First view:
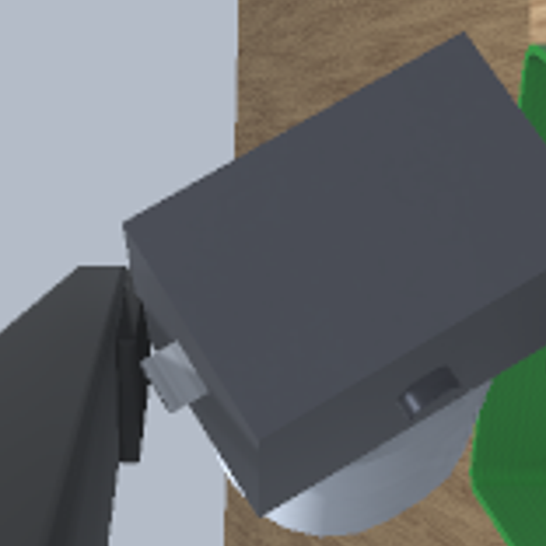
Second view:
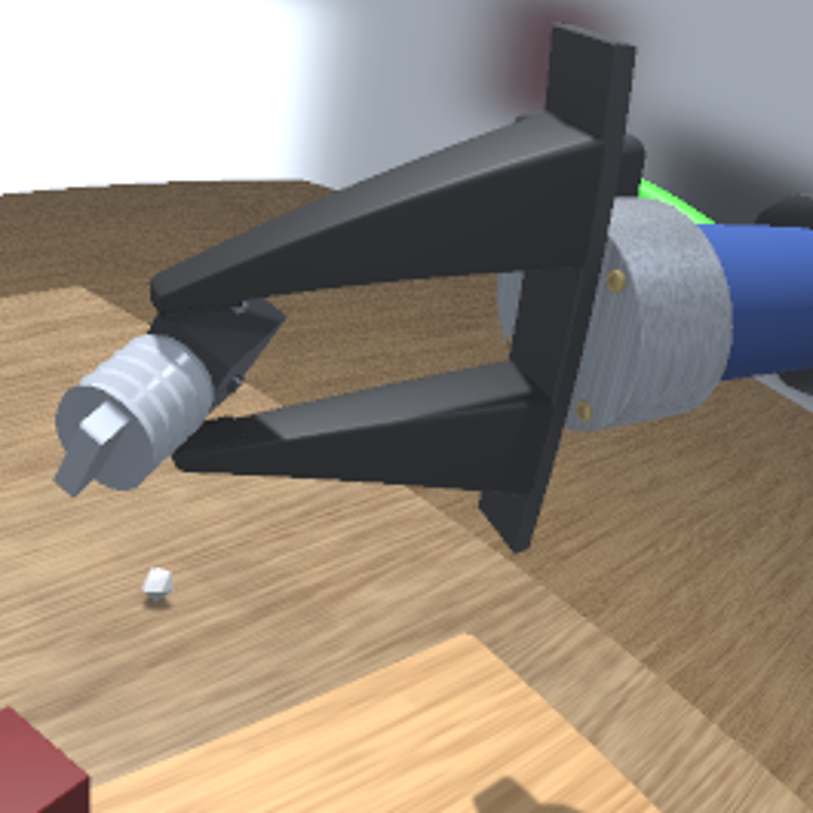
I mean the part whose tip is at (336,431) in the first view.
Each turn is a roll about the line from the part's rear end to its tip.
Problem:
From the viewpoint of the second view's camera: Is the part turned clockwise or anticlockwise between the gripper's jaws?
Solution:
clockwise

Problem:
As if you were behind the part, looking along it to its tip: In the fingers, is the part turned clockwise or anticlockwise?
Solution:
anticlockwise

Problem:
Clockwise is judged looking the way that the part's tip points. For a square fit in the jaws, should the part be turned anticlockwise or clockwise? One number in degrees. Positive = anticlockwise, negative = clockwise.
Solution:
-31
